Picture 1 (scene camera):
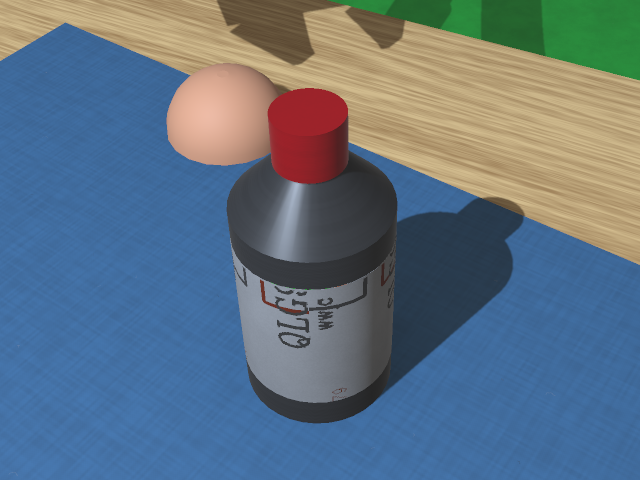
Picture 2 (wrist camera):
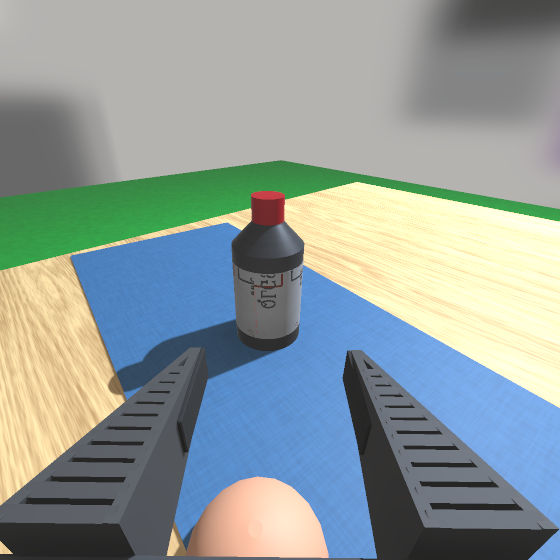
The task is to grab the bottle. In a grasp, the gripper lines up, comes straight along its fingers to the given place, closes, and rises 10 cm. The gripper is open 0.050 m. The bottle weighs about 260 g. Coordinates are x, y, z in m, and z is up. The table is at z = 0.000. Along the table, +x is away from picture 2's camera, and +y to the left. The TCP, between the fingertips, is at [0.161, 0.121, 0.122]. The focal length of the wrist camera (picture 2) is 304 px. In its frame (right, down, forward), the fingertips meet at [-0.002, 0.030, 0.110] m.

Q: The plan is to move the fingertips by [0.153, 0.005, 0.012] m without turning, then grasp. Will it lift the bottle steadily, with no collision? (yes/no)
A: no
